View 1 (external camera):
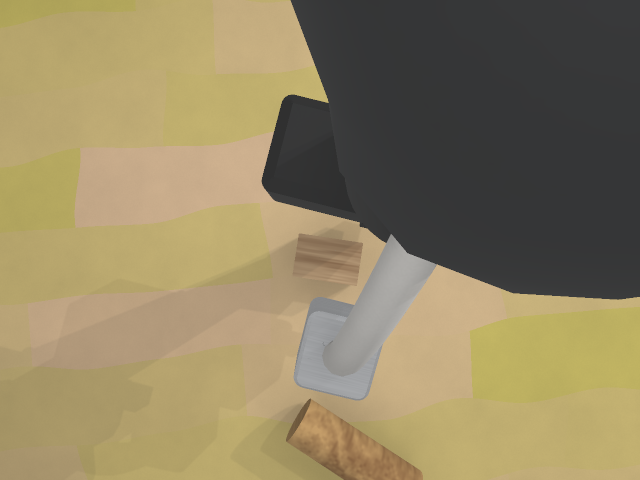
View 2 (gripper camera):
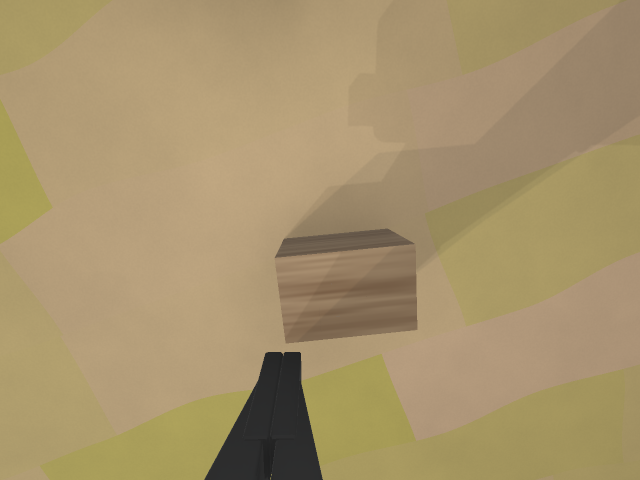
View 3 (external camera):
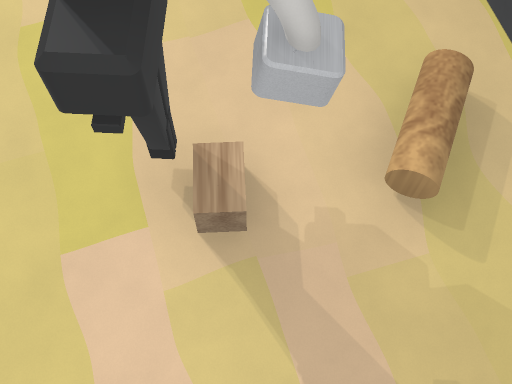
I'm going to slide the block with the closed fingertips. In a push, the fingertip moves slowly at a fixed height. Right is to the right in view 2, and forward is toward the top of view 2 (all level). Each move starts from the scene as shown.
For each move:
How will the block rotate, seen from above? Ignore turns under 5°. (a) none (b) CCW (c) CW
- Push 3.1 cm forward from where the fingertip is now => c
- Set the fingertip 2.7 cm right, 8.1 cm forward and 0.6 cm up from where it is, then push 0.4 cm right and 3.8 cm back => c
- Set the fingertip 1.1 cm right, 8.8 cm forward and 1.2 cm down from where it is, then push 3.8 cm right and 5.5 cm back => c
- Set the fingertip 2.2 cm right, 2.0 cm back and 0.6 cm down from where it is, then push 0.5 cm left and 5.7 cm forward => c
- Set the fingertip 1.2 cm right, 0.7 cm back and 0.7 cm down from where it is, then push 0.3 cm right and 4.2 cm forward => c
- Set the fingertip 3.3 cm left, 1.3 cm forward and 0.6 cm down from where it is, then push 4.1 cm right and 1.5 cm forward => a
